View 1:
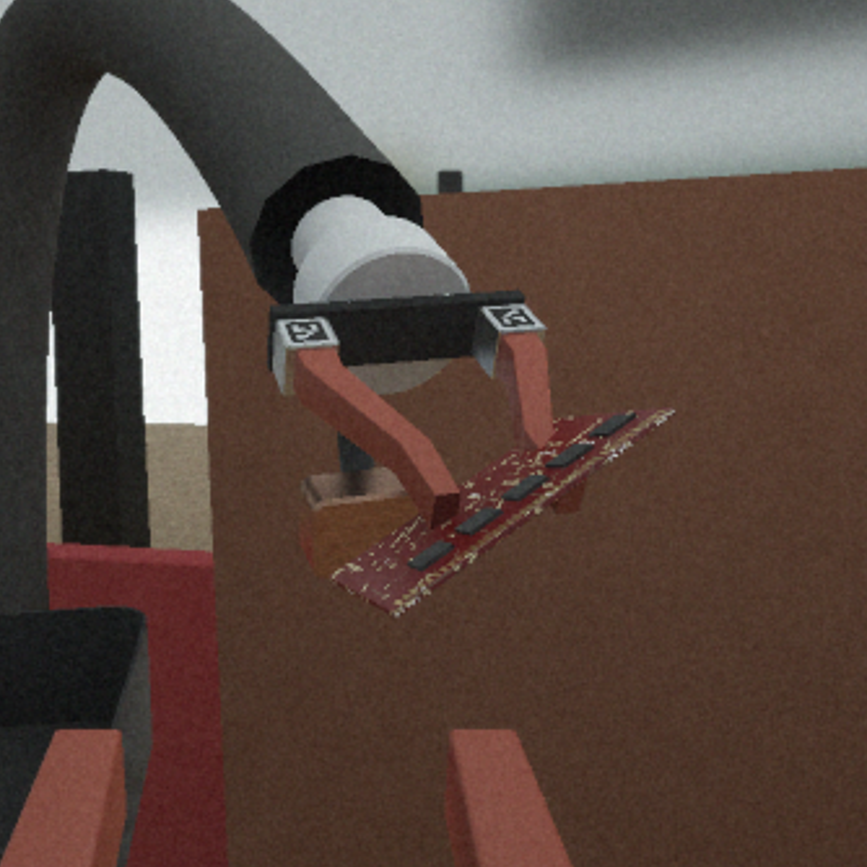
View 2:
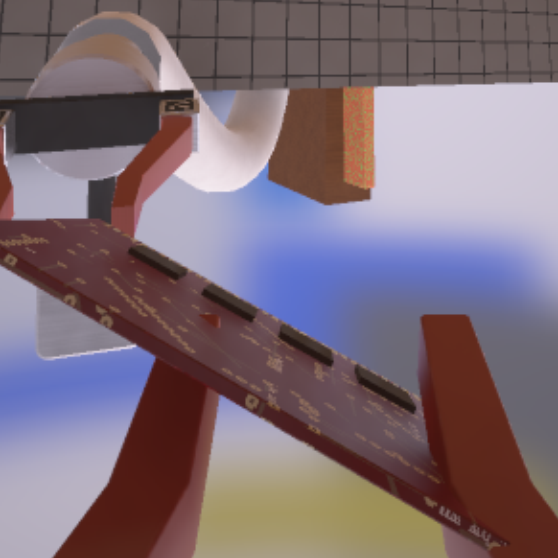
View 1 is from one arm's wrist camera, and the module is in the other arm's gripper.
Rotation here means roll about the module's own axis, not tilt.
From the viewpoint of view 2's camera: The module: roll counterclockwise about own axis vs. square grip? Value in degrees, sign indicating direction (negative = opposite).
-25

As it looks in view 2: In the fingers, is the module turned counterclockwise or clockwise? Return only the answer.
Clockwise

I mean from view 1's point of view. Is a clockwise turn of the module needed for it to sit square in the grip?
Yes

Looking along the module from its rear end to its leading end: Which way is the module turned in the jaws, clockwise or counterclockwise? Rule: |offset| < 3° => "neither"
Clockwise
